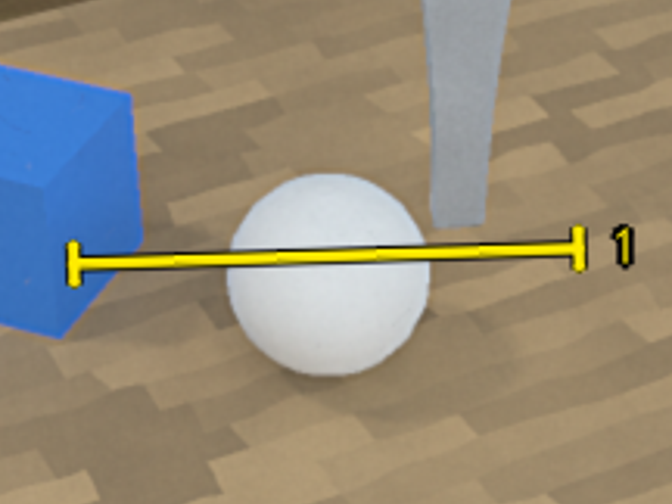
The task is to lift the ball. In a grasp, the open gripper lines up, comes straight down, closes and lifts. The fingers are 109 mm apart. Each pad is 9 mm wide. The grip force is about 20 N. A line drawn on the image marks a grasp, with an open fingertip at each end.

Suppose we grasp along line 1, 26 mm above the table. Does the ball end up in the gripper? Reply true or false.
true
